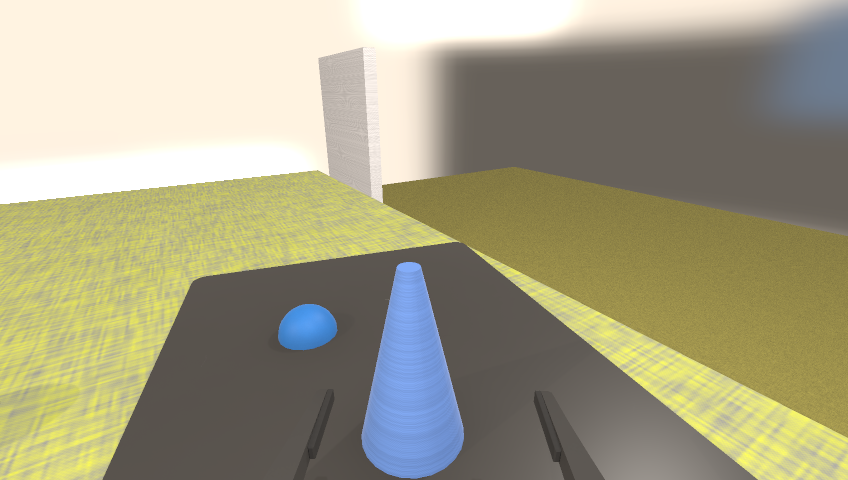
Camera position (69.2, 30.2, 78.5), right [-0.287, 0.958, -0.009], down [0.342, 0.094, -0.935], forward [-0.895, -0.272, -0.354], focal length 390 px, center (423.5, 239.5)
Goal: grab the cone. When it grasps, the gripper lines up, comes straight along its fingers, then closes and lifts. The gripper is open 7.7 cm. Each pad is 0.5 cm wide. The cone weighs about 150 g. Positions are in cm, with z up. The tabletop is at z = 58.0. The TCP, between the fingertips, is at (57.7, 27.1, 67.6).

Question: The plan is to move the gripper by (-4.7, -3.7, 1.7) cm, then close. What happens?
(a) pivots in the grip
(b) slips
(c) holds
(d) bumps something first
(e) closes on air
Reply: e

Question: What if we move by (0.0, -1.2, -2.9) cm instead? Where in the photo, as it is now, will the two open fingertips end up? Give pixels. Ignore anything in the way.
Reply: (314, 442) and (496, 444)

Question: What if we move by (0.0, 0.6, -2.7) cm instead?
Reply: (353, 449) and (543, 452)
